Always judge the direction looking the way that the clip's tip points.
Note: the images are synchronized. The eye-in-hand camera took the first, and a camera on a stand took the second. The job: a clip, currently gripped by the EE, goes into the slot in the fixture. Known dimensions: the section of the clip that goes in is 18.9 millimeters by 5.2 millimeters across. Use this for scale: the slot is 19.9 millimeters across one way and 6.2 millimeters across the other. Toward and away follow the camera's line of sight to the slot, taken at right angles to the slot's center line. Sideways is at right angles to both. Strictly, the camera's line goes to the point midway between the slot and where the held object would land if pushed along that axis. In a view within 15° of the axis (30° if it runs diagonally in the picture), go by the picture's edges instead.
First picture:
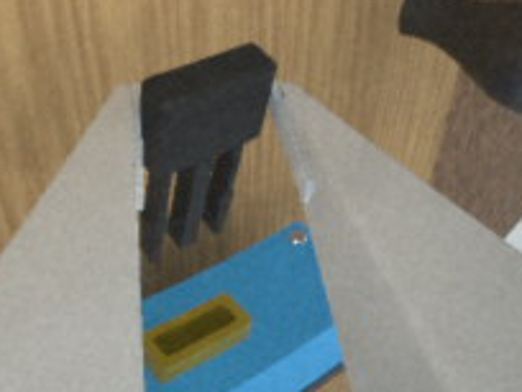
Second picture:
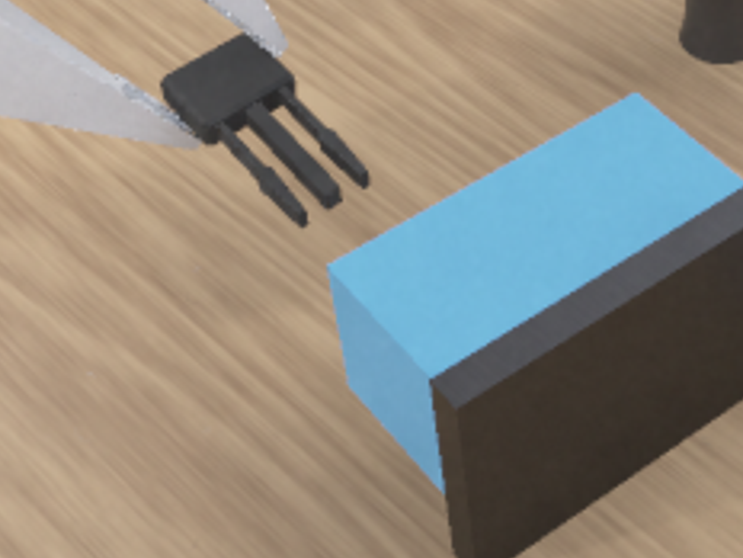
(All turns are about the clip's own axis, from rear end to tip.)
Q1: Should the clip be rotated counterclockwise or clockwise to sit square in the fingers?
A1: Clockwise
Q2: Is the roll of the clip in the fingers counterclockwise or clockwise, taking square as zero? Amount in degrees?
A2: Counterclockwise, 28°
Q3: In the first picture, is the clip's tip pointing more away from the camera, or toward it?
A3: Away
